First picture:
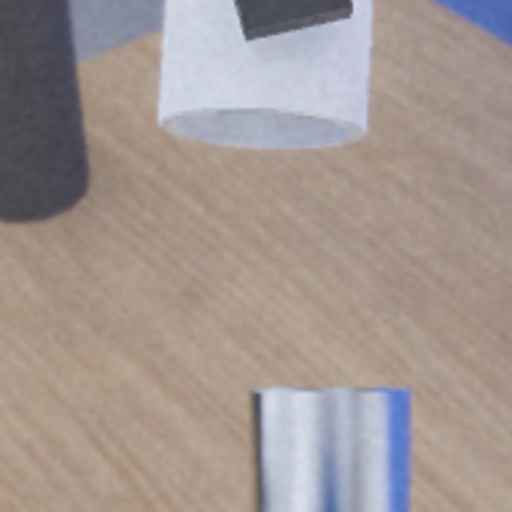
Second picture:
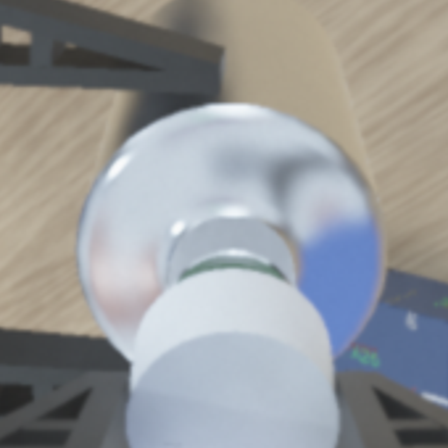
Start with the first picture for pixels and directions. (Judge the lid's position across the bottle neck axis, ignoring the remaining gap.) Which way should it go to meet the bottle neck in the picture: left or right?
Right

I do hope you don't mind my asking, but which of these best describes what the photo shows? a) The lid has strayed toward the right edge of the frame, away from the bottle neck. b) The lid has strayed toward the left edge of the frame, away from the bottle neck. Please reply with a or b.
b

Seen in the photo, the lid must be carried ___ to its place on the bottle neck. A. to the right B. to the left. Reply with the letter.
A

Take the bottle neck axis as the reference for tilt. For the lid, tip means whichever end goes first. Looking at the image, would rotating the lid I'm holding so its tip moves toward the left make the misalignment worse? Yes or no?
Yes
